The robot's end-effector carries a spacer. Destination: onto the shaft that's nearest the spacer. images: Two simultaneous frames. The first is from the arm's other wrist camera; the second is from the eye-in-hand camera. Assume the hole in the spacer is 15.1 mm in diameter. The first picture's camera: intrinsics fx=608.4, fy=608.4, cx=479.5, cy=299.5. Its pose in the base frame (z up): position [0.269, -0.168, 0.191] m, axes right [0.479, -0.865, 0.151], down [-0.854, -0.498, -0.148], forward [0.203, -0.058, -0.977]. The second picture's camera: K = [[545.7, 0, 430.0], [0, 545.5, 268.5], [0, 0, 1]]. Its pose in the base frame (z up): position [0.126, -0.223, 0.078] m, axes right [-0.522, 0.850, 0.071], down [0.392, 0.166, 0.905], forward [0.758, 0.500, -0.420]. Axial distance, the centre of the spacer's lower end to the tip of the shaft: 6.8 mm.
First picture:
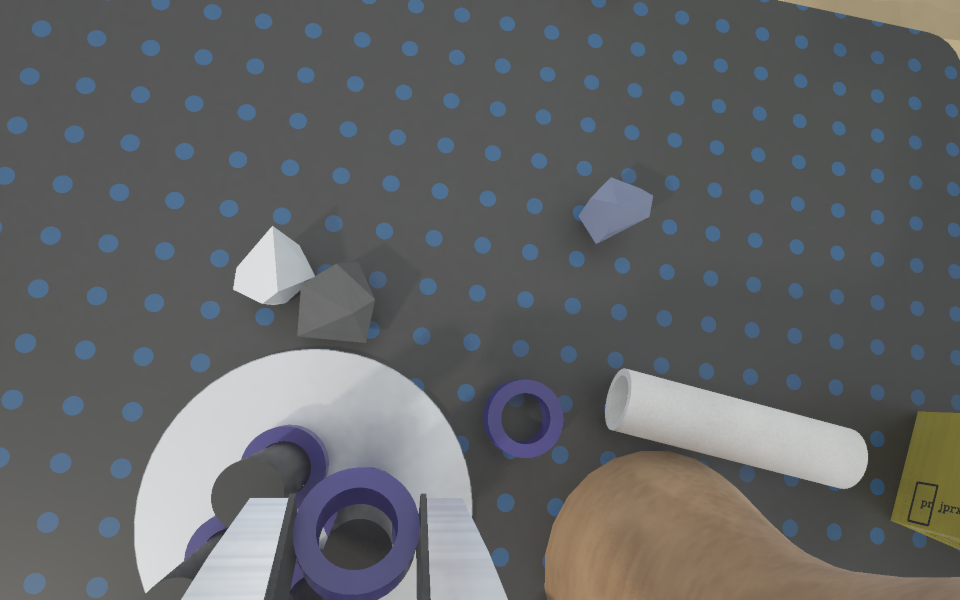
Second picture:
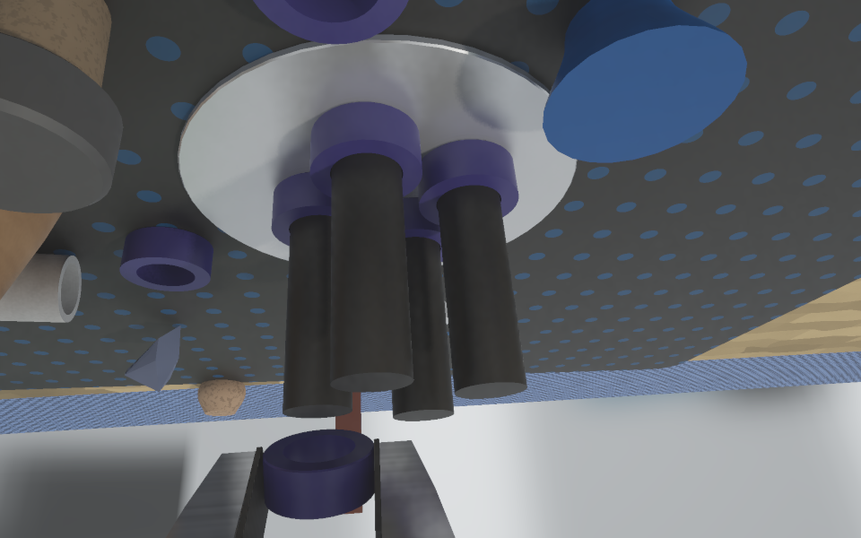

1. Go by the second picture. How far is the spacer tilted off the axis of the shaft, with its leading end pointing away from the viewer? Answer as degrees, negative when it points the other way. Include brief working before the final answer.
If it were straight, the spacer would be seen about 83° from end-on
It's seen about 111° from end-on
Its back end leans 111 - 83 = 28° away from the viewer, so its leading end points toward the viewer
Final answer: -28
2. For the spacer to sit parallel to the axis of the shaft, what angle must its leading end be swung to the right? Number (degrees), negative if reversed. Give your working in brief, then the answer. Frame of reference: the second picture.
Leading end at [319, 447]
10 mm back along its center line: [321, 493]
If it were straight, that would be at [318, 498]
The difference has a component of 2.3 px to the right
At about 4.89 px/mm, that's 2.3 / 4.89 = 0.5 mm
Its back end leans asin(0.5 / 10) = 3° that way, so its leading end points to the left
Final answer: +3
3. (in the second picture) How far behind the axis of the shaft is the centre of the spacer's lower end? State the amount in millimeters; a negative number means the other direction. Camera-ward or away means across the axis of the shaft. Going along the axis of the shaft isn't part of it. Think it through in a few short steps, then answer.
The second picture: leading end at [319, 447], shaft at [317, 411]
The first picture: leading end at [357, 541], shaft at [358, 554]
Let g be the gap along the axis, d the offset away from the second picture's camera, and s the offset to the right in the second picture
s ≈ 0.5 mm
In the second picture it looks 7.4 mm out along the axis: 0.98 g + 0.19 d = 7.4
In the first picture it looks -2.4 mm out along the axis: 0.24 g - 0.97 d + 0.01 s = -2.4
Solving: g = 6.7 mm, d = 4.1 mm
Final answer: +4.1
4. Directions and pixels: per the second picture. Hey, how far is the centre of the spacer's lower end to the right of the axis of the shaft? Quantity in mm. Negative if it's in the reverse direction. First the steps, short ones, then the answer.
Leading end at [319, 447], shaft at [317, 411]
Gap along the axis ≈ 6.8 mm
Pushed straight on, it lands at [320, 415]
Its miss has a component of 2.2 px to the right
Scale that way ≈ 4.77 px/mm
Offset = 2.2 / 4.77 = 0.5 mm
Final answer: +0.5
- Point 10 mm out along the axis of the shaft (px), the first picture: [355, 568]
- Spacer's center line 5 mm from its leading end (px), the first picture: [357, 534]
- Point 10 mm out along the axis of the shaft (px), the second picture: [317, 461]
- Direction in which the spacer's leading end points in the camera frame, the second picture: [-0.02, -1.00, -0.06]
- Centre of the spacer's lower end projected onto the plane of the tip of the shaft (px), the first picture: [359, 534]
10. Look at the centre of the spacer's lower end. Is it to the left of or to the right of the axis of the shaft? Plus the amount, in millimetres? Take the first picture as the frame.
Right, 0.1 mm
